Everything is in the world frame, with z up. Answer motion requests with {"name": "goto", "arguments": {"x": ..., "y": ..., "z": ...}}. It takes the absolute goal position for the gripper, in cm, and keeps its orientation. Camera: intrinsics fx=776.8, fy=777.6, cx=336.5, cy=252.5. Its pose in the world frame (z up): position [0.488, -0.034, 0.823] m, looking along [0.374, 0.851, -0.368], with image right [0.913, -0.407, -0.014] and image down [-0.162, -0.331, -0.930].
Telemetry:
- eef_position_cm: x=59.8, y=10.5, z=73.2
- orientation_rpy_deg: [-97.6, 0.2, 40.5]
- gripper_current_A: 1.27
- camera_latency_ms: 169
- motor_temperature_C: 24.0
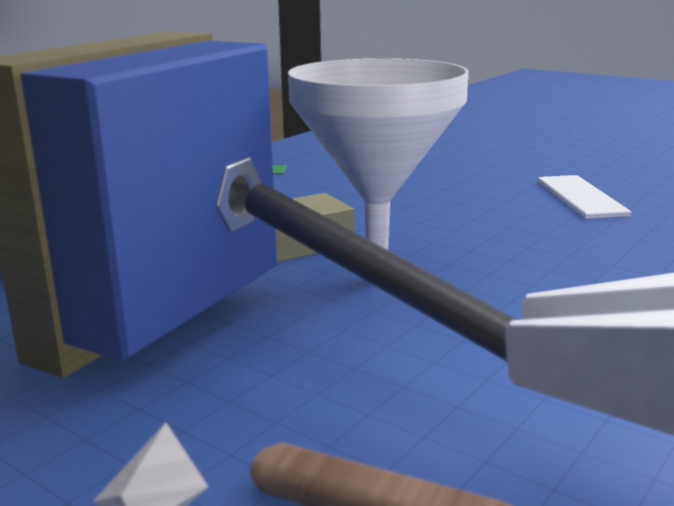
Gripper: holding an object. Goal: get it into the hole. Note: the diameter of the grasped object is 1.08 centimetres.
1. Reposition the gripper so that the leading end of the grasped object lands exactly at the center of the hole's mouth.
{"name": "goto", "arguments": {"x": 59.7, "y": 11.8, "z": 73.0}}
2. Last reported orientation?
[-97.6, 0.2, 40.5]
